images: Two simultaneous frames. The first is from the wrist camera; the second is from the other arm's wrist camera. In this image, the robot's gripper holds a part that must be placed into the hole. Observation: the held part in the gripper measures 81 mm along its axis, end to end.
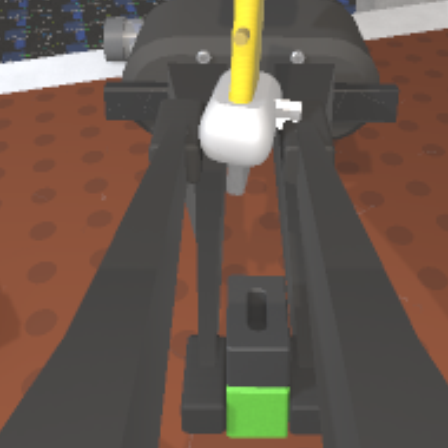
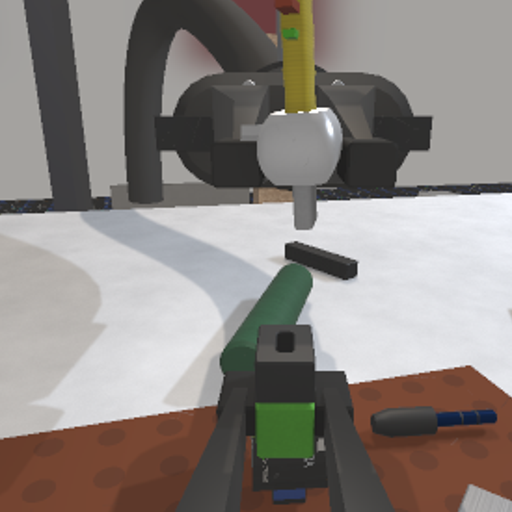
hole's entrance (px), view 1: [257, 309]
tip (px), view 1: [238, 180]
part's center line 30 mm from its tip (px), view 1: [248, 32]
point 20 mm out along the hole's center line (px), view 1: [258, 224]
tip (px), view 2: [306, 223]
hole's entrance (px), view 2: [285, 341]
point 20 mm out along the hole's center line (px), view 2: [285, 249]
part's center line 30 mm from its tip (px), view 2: [298, 40]
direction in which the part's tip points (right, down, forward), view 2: [0.06, 0.93, 0.36]
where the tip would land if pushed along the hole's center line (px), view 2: [304, 351]
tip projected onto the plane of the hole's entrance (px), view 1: [237, 290]
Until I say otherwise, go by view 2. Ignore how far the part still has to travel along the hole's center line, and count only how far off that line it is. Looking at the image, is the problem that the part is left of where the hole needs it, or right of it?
It's right of it.
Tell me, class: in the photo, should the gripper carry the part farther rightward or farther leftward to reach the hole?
It should carry it farther leftward.
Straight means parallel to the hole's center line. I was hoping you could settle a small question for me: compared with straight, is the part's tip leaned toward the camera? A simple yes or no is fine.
No
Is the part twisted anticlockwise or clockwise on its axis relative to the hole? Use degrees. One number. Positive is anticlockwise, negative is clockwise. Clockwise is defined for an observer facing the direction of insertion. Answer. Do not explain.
-9.8
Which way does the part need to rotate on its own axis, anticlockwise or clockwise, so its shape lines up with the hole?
anticlockwise
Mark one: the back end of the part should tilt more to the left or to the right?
right
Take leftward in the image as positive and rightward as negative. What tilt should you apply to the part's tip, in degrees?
3.3°
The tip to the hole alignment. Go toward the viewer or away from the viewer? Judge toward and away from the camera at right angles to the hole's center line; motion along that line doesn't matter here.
away
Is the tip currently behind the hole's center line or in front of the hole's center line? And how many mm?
in front, 4 mm
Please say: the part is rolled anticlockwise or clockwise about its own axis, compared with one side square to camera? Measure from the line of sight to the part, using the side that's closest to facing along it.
clockwise
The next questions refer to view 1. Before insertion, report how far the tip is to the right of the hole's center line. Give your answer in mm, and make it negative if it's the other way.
-4
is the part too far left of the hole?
yes
